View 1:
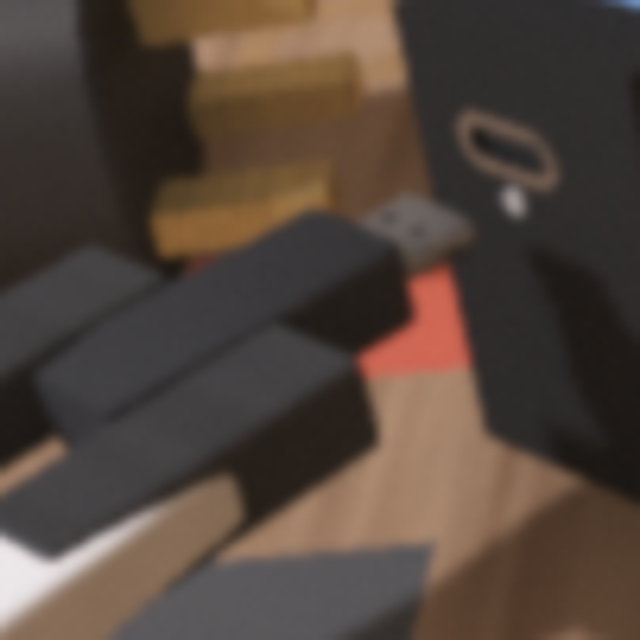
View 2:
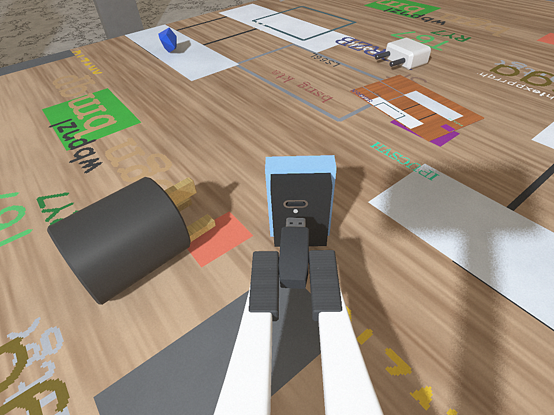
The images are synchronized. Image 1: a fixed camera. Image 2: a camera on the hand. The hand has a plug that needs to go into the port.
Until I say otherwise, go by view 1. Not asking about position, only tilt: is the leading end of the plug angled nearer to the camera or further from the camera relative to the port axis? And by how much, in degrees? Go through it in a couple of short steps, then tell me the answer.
If it were straight, the plug would be seen about 59° from end-on
It's seen about 63° from end-on
Its back end leans 63 - 59 = 4° further from the camera, so its leading end points nearer to the camera
So: 4 degrees nearer

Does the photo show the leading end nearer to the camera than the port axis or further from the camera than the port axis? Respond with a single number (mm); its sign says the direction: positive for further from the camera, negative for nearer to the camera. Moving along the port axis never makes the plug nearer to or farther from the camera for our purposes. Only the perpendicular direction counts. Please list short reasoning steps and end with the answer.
View 1: leading end at (442, 218), port at (507, 150)
View 2: leading end at (296, 219), port at (295, 203)
Let g be the gap along the axis, d the offset away from view 1's camera, and s the offset downward in view 1
s ≈ 1.8 mm
In view 1 it looks 6.6 mm out along the axis: 0.84 g + 0.54 d = 6.6
In view 2 it looks -0.1 mm across the axis (right is positive): -0.84 d + 0.54 s = -0.1
Solving: g = 7.0 mm, d = 1.3 mm
So: 1.3

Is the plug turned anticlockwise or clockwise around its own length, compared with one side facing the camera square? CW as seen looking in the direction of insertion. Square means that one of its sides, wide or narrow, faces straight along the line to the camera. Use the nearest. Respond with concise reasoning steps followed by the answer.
Across its leading end, its midline runs from (438, 204) to (445, 233)
Square to the camera, that would run from (433, 203) to (450, 233)
So it's rolled about 33° clockwise
So: Clockwise

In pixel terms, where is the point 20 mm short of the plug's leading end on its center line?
(218, 348)

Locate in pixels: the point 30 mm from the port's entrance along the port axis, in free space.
(187, 343)

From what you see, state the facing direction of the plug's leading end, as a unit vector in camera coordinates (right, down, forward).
[0.68, -0.43, 0.59]

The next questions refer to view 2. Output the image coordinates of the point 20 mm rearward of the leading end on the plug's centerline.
(294, 258)

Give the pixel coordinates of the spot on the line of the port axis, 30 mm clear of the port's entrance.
(297, 260)

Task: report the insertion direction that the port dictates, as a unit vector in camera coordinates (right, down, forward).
[0.02, -0.70, 0.71]

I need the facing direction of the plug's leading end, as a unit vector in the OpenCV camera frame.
[0.08, -0.71, 0.70]

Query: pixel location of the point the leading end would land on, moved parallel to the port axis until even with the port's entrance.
(295, 207)

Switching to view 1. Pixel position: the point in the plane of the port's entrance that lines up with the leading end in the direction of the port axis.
(512, 175)
